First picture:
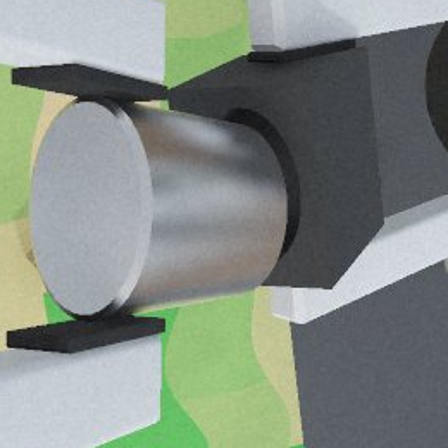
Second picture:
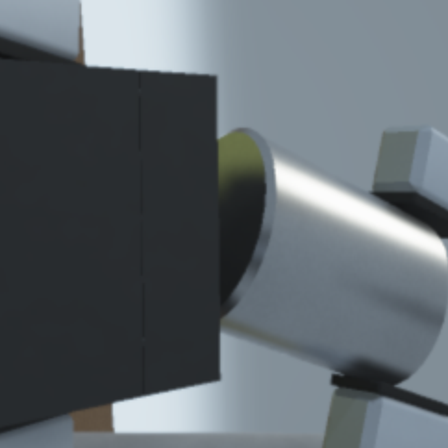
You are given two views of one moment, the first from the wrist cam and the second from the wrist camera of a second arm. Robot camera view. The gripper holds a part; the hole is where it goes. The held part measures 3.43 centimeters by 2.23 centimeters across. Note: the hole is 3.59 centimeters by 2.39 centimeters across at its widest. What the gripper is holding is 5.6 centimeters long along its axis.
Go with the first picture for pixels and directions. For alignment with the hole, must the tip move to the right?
no

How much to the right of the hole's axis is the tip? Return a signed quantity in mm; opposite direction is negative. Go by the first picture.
+3.5

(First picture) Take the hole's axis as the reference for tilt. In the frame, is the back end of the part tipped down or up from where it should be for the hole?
up

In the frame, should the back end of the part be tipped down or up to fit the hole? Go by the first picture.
down

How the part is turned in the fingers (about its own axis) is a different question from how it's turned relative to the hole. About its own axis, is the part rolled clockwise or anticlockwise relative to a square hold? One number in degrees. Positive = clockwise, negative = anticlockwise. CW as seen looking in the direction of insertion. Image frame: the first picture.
0.0

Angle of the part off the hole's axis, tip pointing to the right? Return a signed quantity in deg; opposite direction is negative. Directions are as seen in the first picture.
+2.5

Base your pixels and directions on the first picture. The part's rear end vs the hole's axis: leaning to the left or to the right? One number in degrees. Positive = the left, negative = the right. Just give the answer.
+2.5
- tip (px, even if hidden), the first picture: (237, 209)
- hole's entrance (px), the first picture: (248, 188)
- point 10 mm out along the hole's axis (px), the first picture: (229, 203)
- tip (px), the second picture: (215, 222)
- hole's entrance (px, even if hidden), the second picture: (141, 225)
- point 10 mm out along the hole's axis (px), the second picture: (184, 223)
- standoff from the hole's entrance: 13.7 mm
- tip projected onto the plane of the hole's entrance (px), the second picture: (156, 226)
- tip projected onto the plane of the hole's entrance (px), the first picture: (263, 188)
